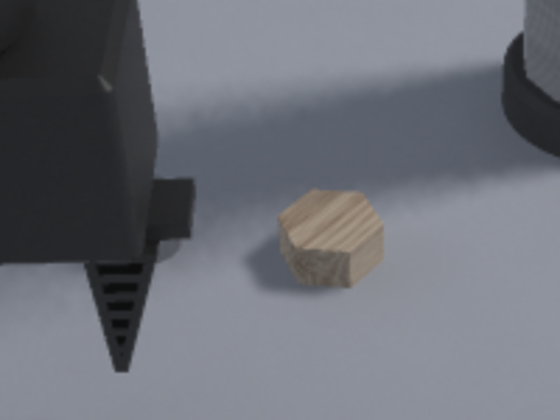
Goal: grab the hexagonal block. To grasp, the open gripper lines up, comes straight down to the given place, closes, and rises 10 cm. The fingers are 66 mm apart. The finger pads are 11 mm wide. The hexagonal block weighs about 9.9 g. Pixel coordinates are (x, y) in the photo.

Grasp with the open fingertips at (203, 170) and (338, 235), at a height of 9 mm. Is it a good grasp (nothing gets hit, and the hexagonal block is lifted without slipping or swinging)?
No
